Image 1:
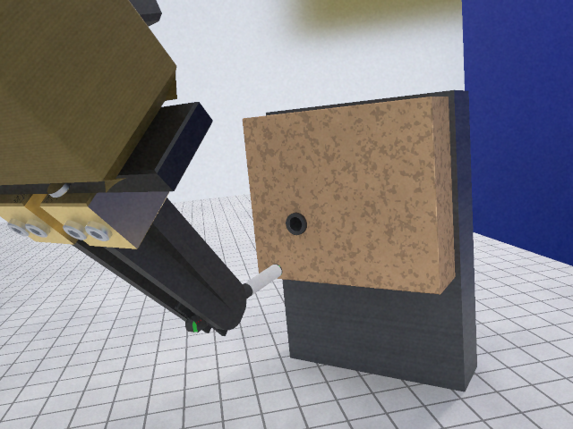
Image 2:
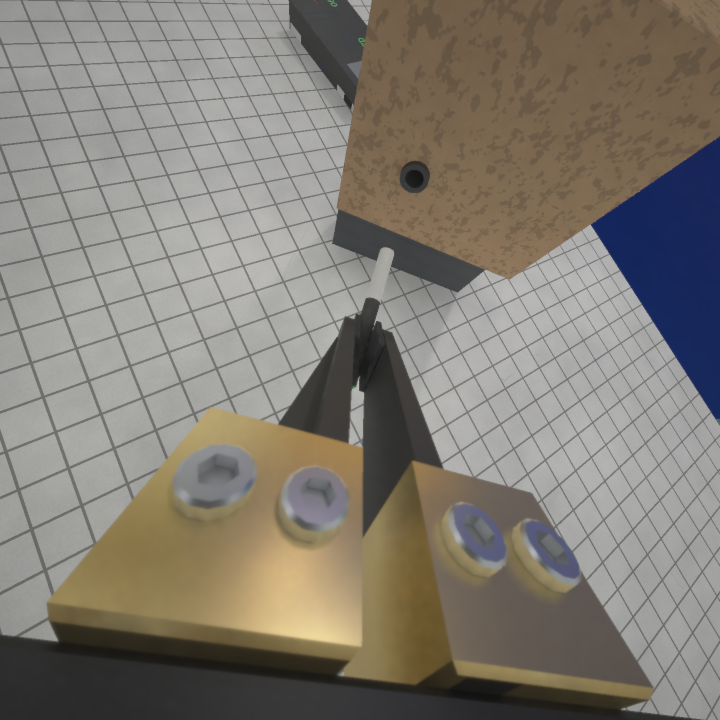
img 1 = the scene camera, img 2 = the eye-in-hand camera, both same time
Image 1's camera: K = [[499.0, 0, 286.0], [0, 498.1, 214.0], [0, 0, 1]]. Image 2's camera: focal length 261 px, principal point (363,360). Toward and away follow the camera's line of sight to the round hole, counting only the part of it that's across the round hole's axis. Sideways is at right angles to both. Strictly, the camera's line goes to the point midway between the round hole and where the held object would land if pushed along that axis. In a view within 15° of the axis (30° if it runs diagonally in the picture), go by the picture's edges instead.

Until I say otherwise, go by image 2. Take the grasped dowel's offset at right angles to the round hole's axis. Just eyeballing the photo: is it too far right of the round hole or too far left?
It's too far left.
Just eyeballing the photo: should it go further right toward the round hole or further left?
It should go further right.
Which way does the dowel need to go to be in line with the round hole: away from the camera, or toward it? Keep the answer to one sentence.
It needs to go toward the camera.
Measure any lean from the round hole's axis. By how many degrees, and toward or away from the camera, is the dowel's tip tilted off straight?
4 degrees, toward the camera.
